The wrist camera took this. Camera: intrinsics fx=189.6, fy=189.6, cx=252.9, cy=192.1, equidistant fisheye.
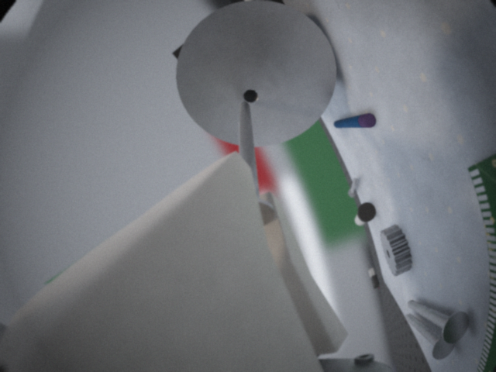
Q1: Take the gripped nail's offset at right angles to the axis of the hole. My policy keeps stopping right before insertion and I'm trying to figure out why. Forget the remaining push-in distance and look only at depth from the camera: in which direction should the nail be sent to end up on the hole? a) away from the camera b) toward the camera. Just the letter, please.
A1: b

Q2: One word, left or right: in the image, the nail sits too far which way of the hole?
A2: left

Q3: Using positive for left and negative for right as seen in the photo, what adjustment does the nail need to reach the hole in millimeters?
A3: -4 mm

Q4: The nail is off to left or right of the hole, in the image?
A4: Left
